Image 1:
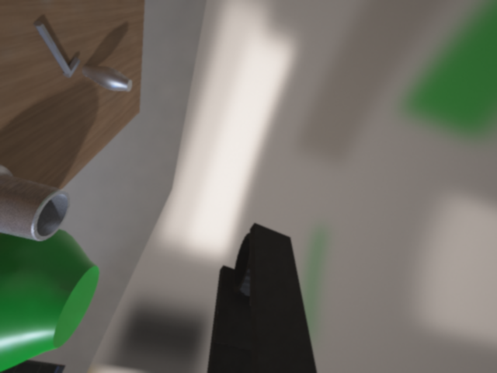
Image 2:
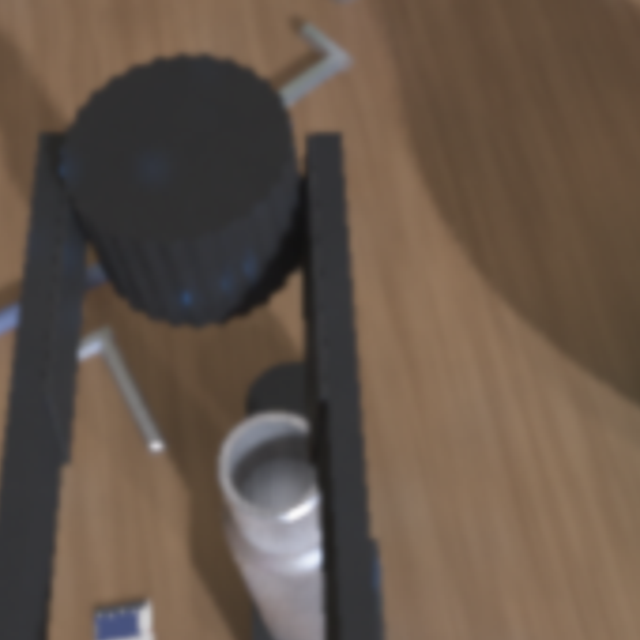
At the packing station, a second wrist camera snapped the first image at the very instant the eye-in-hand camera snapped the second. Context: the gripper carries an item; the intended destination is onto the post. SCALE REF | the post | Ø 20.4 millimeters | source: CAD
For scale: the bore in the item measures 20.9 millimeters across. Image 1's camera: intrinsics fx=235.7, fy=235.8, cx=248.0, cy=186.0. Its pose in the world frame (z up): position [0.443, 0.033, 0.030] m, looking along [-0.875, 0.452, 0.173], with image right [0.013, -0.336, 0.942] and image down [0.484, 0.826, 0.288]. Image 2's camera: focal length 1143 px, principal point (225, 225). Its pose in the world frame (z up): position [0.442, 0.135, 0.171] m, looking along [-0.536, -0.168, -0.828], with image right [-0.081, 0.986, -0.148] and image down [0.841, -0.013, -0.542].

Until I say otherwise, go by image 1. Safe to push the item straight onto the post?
Yes. It's lined up and straight, so slide it straight on.
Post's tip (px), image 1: (53, 214)
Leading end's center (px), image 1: (241, 261)
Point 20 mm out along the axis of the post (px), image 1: (107, 228)
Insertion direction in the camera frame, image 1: [-0.94, -0.29, -0.17]
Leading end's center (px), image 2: (203, 234)
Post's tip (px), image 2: (273, 464)
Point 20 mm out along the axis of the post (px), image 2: (259, 419)
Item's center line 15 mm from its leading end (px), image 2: (181, 163)
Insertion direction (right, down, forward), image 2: [0.15, 0.54, 0.83]
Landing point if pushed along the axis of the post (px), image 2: (273, 464)
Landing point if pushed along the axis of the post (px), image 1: (53, 215)
